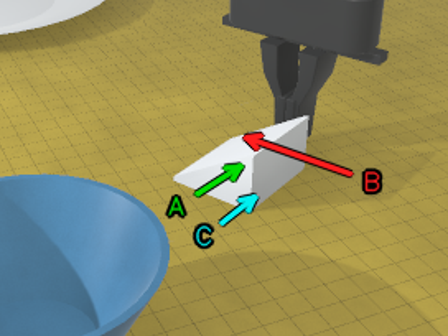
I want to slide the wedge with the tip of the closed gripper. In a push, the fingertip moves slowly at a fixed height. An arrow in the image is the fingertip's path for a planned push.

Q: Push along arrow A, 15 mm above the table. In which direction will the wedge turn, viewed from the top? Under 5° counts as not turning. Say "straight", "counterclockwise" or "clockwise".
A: straight
